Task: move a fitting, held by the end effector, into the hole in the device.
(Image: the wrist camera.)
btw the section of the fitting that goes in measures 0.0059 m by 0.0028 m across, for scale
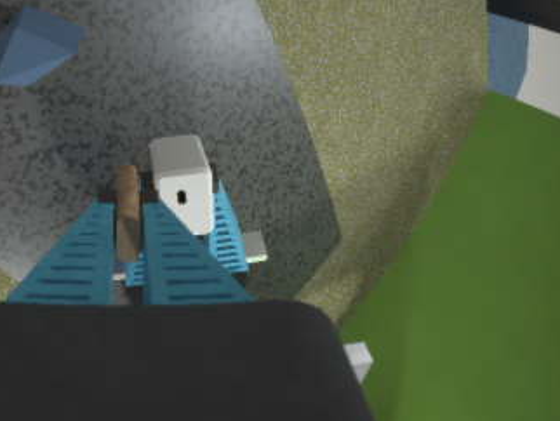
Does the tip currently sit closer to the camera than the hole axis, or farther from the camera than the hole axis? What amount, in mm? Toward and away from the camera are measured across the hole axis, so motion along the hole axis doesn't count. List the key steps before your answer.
Tip at [126, 170], hole at [181, 197]
Gap along the axis ≈ 7.1 mm
Pushed straight in, it lands at [126, 161]
Its miss has a component of 43.1 px closer to the camera
Scale that way ≈ 2.32 px/mm
Offset = 43.1 / 2.32 = 18.6 mm
Answer: 18.6 mm closer
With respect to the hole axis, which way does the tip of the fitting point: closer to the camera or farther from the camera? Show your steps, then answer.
Tip at [126, 170]
30 mm back along its center line: [127, 213]
If it were straight, that would be at [126, 217]
The difference has a component of 3.9 px closer to the camera
At about 2.84 px/mm, that's 3.9 / 2.84 = 1.4 mm
Its rear end leans asin(1.4 / 30) = 3° that way, so its tip points farther from the camera
Answer: farther
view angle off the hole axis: 32 deg
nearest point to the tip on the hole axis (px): [183, 207]
